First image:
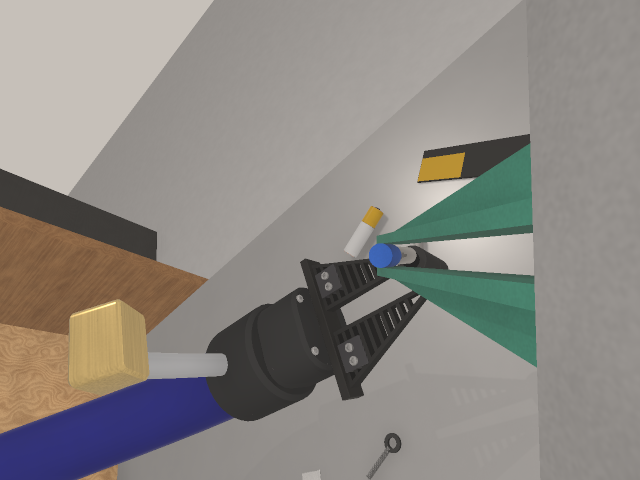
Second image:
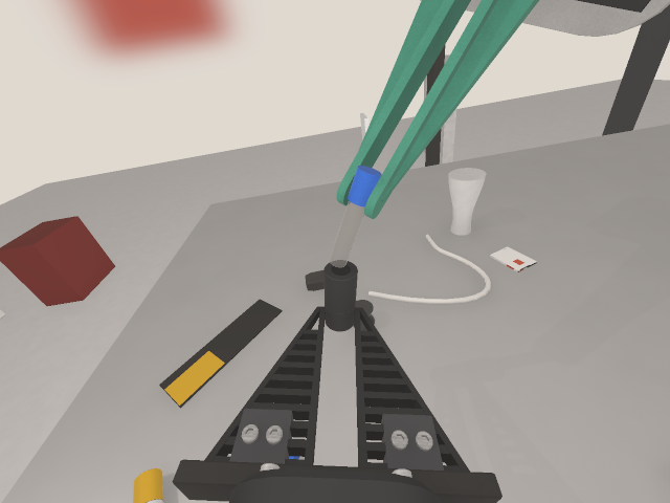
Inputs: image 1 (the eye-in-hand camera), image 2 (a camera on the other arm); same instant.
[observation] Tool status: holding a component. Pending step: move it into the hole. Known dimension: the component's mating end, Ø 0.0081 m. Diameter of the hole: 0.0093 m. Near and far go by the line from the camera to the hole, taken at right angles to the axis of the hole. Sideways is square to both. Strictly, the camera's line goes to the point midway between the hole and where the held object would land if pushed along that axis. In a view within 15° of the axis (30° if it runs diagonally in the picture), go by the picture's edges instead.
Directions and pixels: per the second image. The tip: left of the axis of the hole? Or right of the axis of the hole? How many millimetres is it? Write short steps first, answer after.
Tip at (337, 262), hole at (340, 269)
Gap along the axis ≈ 3.0 mm
Pushed straight in, it lands at (337, 268)
Its miss has a component of 3.7 px left
Scale that way ≈ 2.13 px/mm
Offset = 3.7 / 2.13 = 1.7 mm
Final answer: 1.7 mm left
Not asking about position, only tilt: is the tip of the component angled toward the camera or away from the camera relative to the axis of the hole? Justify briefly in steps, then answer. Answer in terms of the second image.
If it were straight, the component would be seen about 54° from end-on
It's seen about 57° from end-on
Its rear end leans 57 - 54 = 3° away from the camera, so its tip points toward the camera
Final answer: Toward
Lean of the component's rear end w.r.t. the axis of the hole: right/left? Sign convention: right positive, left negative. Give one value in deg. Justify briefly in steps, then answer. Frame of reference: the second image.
Tip at (337, 262)
30 mm back along its center line: (357, 204)
If it were straight, that would be at (338, 203)
The difference has a component of 19.5 px right
At about 2.45 px/mm, that's 19.5 / 2.45 = 8.0 mm
Its rear end leans asin(8.0 / 30) = 15° that way, so its tip points left
Final answer: 15
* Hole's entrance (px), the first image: (411, 260)
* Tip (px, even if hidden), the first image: (408, 255)
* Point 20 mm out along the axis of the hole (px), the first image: (393, 251)
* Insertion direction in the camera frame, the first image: [0.59, 0.23, 0.77]
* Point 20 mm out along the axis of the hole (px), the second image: (341, 232)
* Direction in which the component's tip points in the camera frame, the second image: [-0.28, 0.82, 0.51]
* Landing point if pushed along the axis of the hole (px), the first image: (411, 256)
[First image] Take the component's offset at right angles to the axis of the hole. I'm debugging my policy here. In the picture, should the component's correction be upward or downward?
Downward
